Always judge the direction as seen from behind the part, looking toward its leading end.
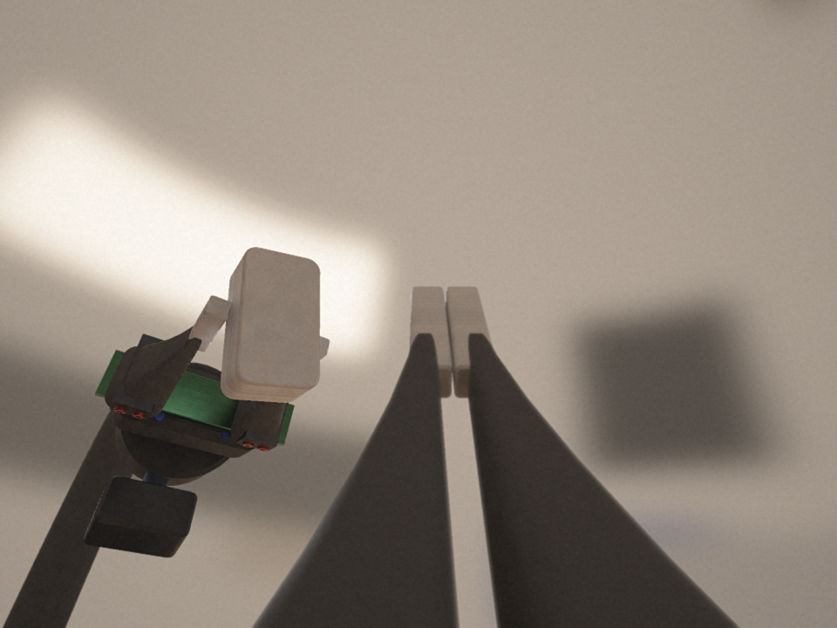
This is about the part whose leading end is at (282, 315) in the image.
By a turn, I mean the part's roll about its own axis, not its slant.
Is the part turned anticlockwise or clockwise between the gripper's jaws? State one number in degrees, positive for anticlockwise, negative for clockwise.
-14

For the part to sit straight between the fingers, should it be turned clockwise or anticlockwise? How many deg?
14° anticlockwise
